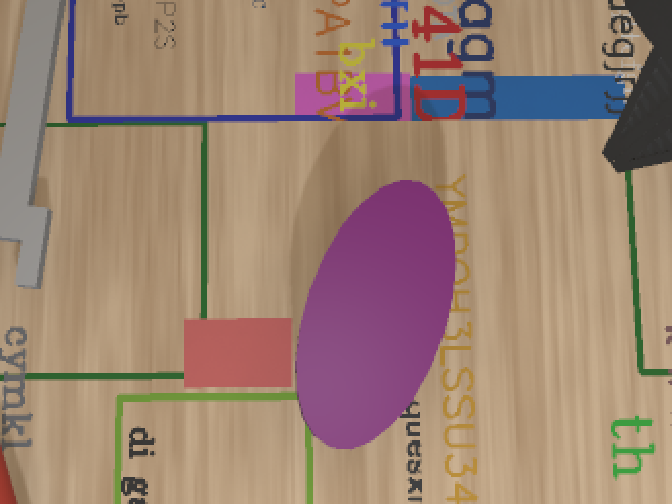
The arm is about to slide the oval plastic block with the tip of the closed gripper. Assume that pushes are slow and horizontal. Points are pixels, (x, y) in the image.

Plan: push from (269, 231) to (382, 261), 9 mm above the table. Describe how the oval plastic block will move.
It slides, and turns clockwise by about 25° (seen from above).
